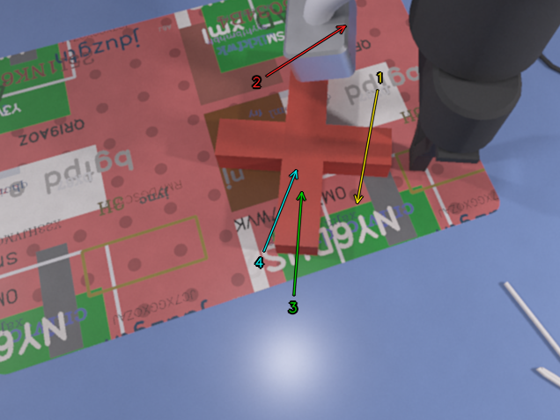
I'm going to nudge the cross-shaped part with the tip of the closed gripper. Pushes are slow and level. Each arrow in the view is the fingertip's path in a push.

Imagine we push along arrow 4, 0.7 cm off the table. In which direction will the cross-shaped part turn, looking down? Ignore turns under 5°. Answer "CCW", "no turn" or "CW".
CCW
